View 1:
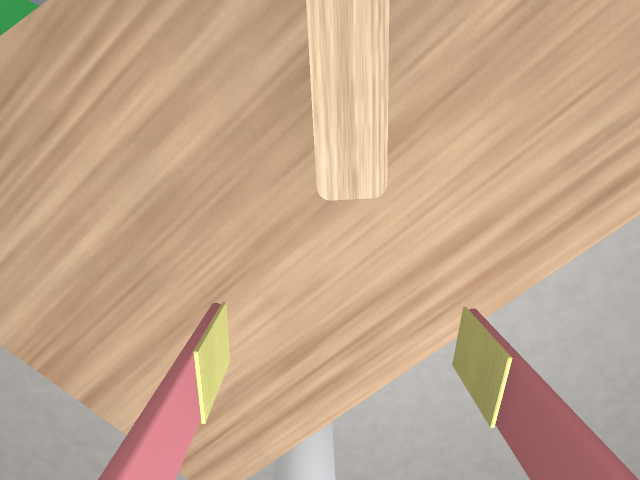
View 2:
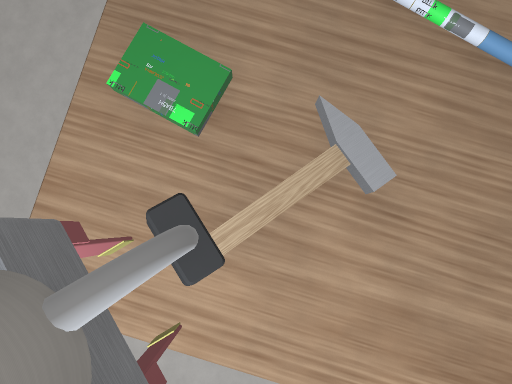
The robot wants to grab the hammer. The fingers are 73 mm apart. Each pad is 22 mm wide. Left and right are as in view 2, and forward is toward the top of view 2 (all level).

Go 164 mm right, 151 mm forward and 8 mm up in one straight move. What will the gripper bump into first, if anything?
Nothing
